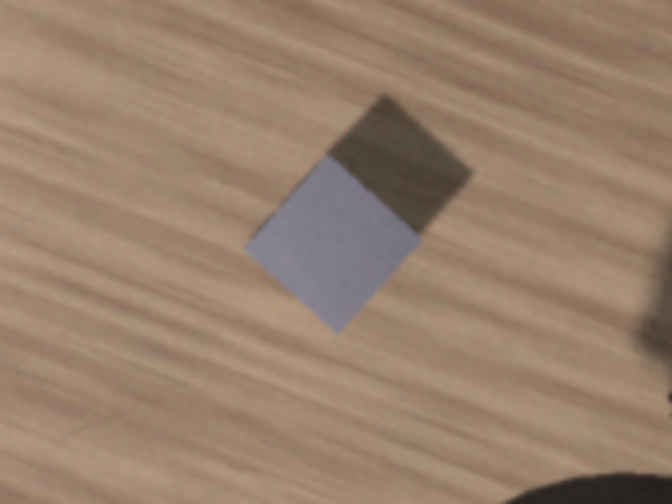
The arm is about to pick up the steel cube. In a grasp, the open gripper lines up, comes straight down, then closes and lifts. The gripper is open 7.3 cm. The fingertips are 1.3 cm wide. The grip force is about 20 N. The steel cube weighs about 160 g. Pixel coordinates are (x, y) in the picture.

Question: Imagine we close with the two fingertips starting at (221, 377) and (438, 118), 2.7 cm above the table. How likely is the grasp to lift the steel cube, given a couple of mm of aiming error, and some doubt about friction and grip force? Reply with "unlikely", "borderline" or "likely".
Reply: borderline
